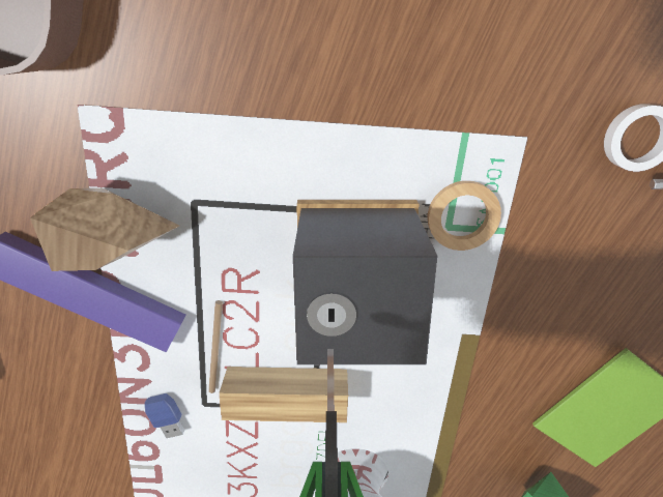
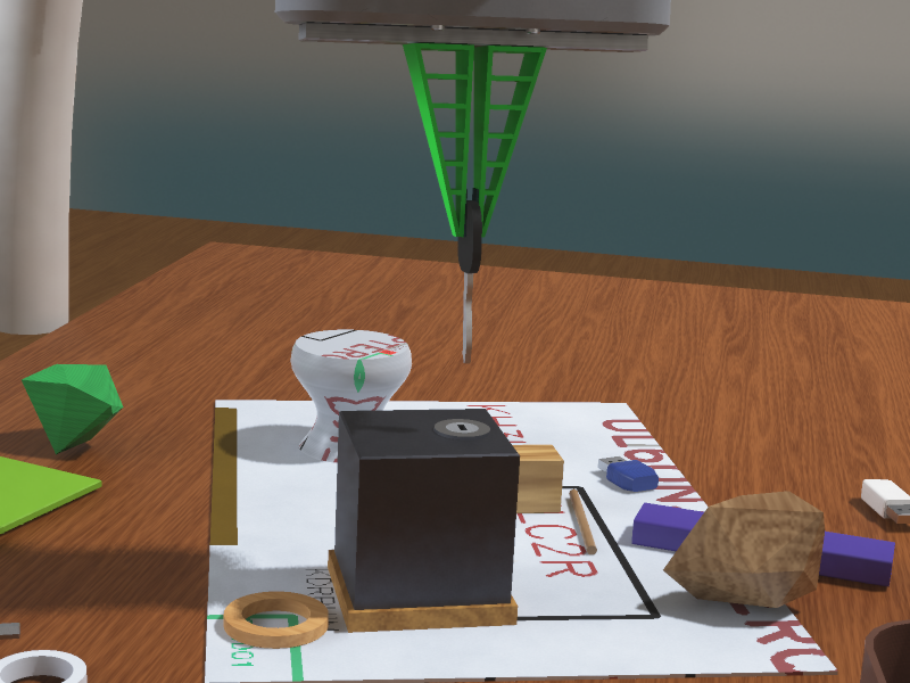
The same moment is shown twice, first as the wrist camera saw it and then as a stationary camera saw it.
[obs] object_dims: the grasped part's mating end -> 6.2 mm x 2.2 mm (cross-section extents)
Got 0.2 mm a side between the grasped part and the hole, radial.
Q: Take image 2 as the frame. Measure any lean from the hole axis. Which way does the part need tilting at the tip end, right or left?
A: Left

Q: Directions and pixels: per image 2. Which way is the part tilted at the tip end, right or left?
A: Right

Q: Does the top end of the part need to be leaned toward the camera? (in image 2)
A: Yes

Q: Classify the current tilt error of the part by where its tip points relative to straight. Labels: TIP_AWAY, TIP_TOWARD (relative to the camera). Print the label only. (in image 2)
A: TIP_TOWARD
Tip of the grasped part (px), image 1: [330, 350]
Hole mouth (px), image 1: [331, 315]
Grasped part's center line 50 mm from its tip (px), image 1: [331, 476]
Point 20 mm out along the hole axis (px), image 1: [331, 343]
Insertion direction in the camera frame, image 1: [0.00, -0.41, 0.91]
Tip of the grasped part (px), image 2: [467, 363]
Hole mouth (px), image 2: [462, 427]
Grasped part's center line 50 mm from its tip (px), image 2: [469, 226]
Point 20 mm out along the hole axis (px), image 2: [465, 376]
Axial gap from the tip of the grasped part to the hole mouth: 25.1 mm
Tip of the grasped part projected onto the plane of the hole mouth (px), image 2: [463, 428]
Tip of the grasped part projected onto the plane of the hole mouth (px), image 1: [330, 314]
